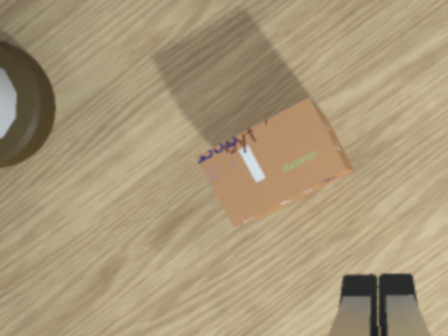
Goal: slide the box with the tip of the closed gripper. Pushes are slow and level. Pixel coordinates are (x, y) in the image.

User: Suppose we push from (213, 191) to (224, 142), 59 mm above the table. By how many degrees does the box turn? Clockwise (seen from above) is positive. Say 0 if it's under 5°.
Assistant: 26
